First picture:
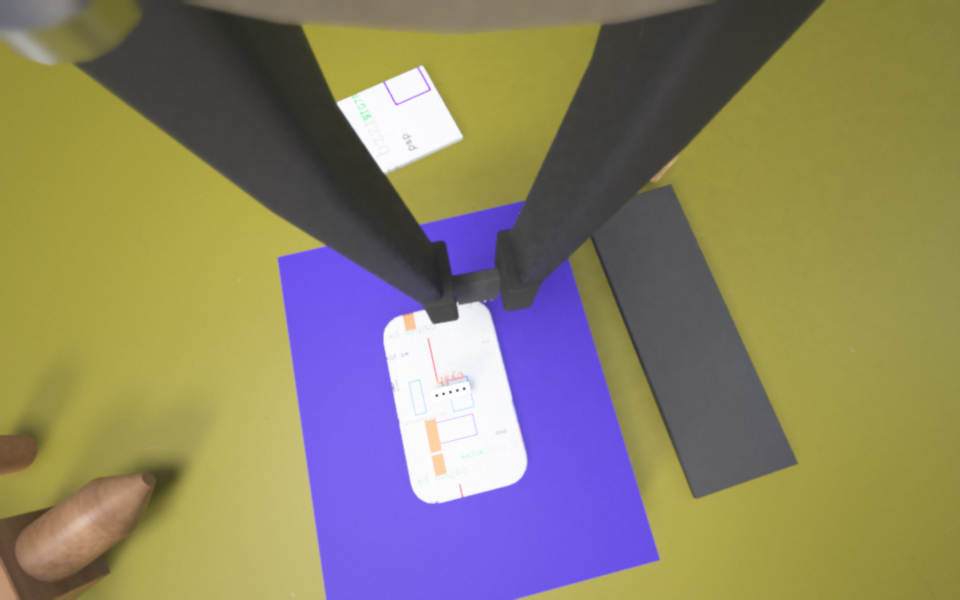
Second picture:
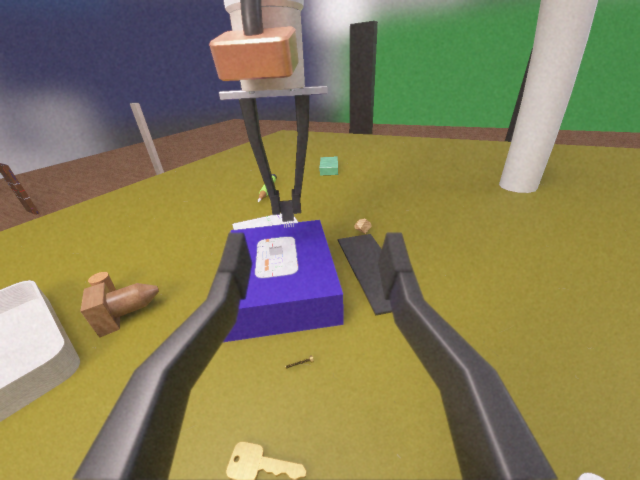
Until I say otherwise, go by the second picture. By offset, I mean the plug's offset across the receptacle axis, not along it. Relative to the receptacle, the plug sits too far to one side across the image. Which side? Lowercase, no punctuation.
right
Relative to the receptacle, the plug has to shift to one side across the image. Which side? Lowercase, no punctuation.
left
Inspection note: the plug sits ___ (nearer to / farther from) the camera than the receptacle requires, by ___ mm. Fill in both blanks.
Farther from, 27.6 mm
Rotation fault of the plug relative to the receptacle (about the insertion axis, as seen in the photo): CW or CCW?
CW
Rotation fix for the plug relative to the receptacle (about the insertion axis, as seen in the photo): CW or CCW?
CCW
